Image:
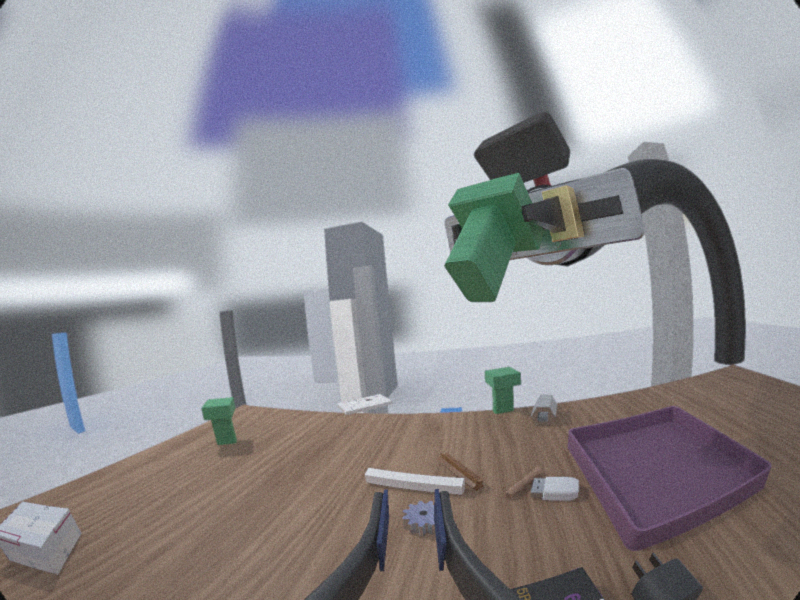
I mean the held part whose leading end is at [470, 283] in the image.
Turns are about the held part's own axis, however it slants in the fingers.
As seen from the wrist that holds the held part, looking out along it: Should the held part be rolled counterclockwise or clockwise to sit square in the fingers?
clockwise

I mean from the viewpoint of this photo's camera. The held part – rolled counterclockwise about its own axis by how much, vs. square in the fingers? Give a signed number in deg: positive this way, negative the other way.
-5

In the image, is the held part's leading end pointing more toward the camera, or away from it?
toward

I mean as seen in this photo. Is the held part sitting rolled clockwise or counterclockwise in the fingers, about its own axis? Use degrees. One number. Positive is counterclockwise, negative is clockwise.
-5

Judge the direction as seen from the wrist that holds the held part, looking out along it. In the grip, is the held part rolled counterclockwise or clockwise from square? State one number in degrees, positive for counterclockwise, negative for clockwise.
5
